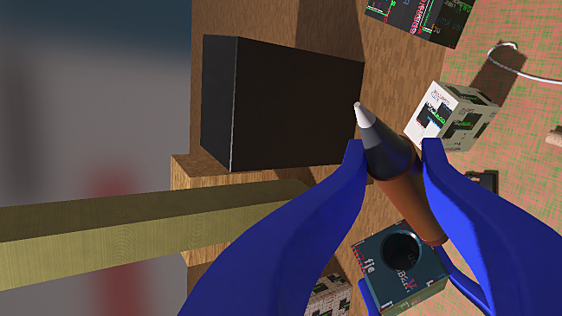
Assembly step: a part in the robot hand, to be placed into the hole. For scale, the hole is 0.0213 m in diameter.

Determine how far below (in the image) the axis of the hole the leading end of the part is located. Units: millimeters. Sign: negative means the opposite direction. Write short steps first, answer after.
Leading end at (435, 230), hole at (400, 250)
Gap along the axis ≈ 31.8 mm
Pushed straight in, it lands at (433, 247)
Its miss has a component of 1.6 px toward the top of the picture
Scale that way ≈ 1.79 px/mm
Offset = 1.6 / 1.79 = 0.9 mm
Answer: -0.9
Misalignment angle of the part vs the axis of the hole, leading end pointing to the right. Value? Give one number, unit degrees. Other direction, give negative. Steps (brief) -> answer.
Leading end at (435, 230)
50 mm back along its center line: (409, 188)
If it were straight, that would be at (439, 186)
The difference has a component of 30.1 px to the left
At about 2.93 px/mm, that's 30.1 / 2.93 = 10.3 mm
Its back end leans asin(10.3 / 50) = 12° that way, so its leading end points to the right
Answer: 12
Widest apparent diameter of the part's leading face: 28 px
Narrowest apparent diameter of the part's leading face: 27 px
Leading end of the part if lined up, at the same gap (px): (396, 233)
